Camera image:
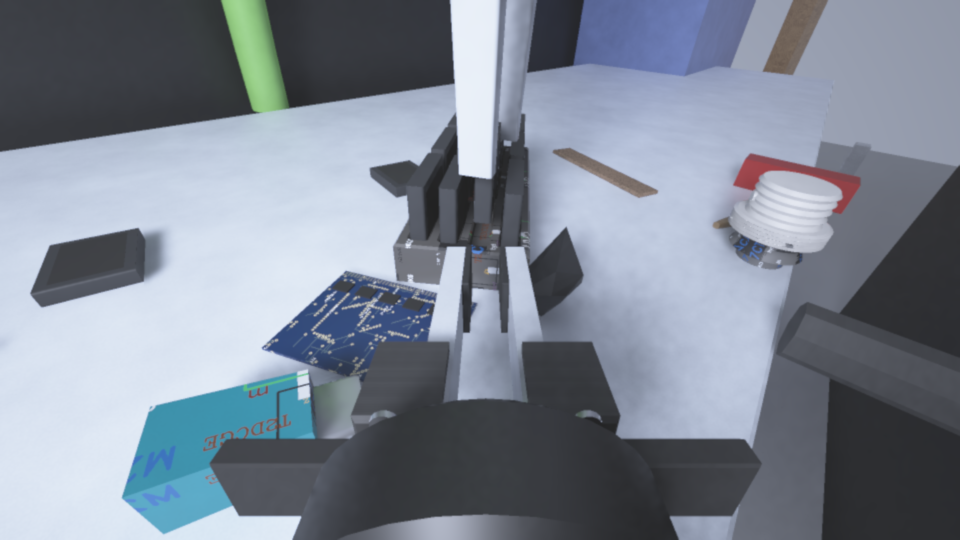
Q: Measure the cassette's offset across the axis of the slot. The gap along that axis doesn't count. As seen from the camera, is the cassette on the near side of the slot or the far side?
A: far

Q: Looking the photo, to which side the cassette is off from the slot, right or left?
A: Right

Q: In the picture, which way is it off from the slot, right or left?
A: right

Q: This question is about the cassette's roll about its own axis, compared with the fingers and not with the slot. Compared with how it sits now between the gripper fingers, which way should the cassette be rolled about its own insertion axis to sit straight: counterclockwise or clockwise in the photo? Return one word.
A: clockwise

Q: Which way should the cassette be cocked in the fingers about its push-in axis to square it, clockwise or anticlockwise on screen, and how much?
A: clockwise, 9°
